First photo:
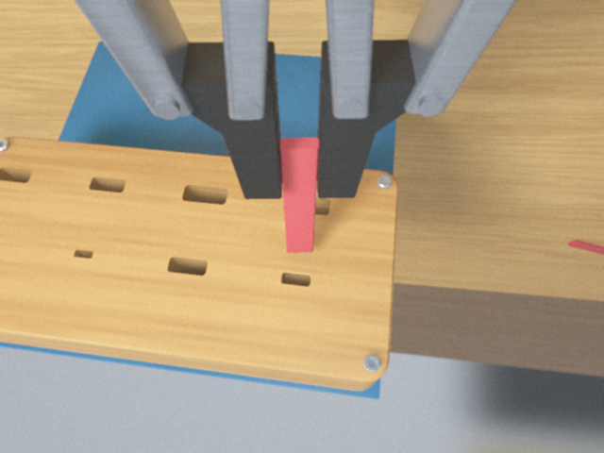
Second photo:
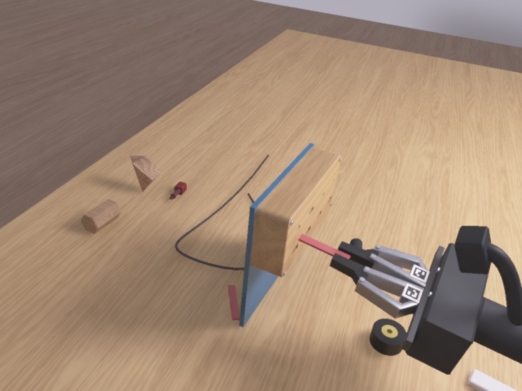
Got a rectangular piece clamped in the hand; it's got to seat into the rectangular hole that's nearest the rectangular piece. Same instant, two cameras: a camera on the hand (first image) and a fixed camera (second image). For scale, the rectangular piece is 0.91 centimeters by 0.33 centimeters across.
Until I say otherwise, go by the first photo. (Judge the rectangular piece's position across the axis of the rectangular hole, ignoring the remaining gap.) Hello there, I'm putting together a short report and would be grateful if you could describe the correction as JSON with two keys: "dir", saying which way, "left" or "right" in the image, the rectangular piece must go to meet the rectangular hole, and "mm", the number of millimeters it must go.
{"dir": "left", "mm": 3}

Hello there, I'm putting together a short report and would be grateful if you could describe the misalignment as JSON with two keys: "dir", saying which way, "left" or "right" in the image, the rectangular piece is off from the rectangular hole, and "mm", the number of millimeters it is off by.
{"dir": "right", "mm": 3}

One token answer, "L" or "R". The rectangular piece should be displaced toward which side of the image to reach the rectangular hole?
L

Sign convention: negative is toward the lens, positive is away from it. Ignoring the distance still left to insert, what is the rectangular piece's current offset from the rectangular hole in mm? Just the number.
10

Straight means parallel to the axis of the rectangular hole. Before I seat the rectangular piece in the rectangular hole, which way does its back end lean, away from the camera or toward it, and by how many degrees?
Away from the camera, by 5 degrees.

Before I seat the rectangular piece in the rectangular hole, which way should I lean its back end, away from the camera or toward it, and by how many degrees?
Toward the camera, by 5 degrees.

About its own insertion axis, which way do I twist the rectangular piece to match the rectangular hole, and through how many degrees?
Clockwise, through 8 degrees.

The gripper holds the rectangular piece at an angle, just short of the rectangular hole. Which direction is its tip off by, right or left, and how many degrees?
Left, 3 degrees
